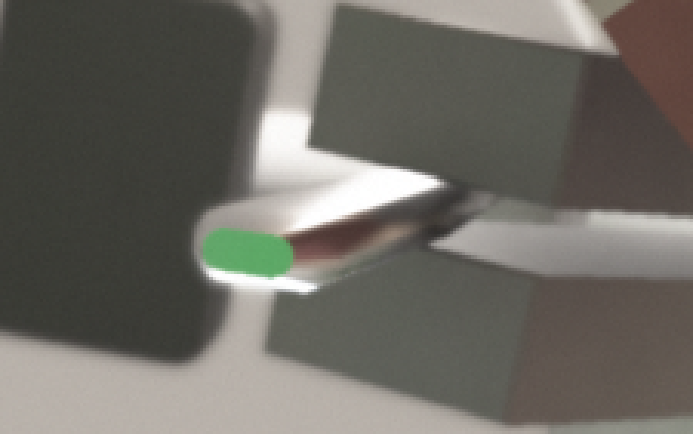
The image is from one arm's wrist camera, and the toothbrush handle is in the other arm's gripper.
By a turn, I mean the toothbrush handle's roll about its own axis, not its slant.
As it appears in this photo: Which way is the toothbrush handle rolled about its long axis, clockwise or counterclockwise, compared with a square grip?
counterclockwise
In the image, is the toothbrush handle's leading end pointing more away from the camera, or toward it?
toward
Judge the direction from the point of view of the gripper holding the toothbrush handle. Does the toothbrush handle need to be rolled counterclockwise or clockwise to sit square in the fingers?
counterclockwise
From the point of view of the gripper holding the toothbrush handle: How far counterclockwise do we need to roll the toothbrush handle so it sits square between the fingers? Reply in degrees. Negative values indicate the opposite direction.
5
